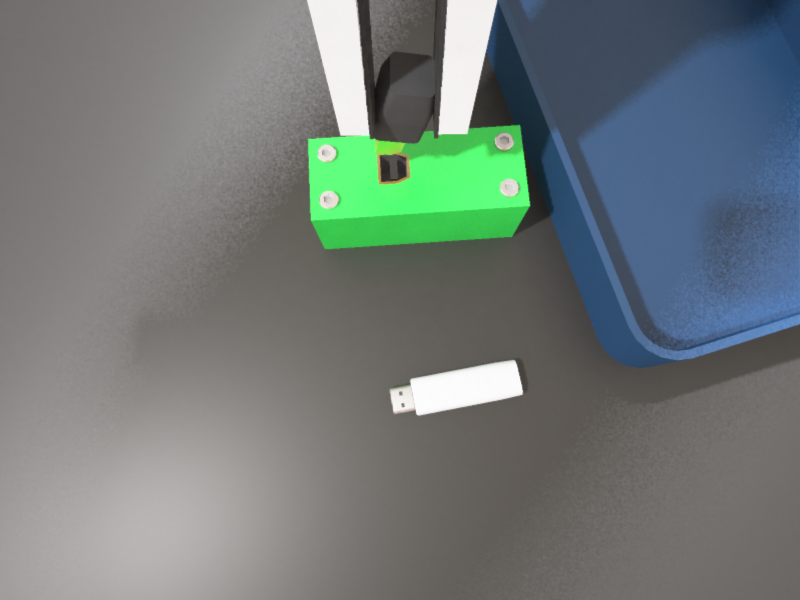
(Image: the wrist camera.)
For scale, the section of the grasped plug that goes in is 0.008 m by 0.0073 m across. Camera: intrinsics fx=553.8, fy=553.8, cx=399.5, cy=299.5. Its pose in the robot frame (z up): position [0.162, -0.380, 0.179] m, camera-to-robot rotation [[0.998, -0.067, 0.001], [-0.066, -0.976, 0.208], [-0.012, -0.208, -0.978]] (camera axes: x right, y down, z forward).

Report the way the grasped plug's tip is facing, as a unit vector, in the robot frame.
[-0.20, 0.02, -0.98]
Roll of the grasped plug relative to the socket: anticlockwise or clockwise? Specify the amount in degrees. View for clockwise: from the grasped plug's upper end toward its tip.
clockwise, 3.3°
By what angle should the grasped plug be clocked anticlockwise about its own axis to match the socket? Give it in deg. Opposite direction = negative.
3.3
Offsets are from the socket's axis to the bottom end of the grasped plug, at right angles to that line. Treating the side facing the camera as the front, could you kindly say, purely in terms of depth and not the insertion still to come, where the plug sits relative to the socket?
Behind it
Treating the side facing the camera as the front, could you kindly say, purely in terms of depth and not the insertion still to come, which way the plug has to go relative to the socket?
Toward the front
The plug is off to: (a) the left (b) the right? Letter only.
a
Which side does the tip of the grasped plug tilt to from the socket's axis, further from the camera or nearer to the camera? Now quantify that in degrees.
further, 1.4°
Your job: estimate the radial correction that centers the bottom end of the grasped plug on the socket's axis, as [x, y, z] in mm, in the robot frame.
[1.1, -3.0, 0.0]
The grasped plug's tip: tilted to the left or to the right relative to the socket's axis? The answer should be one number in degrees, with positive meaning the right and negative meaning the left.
-11.7
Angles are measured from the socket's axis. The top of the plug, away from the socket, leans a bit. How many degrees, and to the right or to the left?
11.7° to the right
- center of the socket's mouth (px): x=393, y=167
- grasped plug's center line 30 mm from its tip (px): x=410, y=79
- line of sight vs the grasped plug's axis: 28.8°
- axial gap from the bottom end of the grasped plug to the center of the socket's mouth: 1.0 cm
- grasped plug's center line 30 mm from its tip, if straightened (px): x=383, y=76
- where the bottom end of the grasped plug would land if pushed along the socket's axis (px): x=389, y=158
